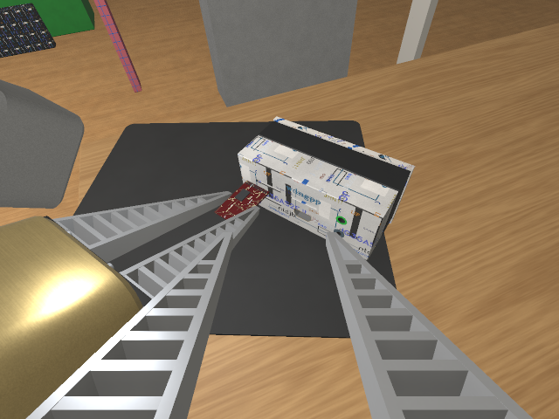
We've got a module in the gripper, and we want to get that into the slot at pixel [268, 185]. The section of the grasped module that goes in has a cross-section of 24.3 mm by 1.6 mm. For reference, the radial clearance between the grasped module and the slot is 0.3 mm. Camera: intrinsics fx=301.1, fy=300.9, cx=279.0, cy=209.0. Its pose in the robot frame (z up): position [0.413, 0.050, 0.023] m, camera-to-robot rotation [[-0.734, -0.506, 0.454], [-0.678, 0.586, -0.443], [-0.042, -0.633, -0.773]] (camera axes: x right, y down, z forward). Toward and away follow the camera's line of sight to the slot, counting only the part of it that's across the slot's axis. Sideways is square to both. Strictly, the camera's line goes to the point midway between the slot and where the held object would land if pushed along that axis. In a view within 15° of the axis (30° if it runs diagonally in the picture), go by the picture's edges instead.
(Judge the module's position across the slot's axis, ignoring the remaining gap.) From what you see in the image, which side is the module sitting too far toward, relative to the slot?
The left
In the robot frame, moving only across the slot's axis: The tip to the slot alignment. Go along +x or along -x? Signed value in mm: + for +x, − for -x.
-7
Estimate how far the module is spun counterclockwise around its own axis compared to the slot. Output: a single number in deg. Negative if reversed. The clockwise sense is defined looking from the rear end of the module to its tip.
-1
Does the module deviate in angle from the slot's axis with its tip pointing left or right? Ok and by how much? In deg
right, 1 deg
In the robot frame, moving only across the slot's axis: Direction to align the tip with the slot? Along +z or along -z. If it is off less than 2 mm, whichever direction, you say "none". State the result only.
none
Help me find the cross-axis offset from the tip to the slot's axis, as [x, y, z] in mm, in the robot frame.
[-7.2, -1.1, 0.7]
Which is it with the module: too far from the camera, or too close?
Too far from the camera, 5 mm.
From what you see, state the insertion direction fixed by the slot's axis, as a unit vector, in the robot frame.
[0.15, -0.99, 0.00]
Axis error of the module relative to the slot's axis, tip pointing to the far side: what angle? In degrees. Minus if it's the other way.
-2
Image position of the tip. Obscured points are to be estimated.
(258, 186)
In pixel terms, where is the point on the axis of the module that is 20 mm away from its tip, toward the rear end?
(243, 201)
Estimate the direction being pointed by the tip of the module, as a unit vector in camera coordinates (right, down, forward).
[0.58, -0.66, 0.48]
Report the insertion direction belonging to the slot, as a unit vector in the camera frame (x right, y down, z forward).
[0.56, -0.65, 0.51]
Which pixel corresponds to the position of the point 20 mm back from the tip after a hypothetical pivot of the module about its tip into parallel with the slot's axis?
(243, 201)
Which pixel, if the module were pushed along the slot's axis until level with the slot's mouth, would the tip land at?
(261, 183)
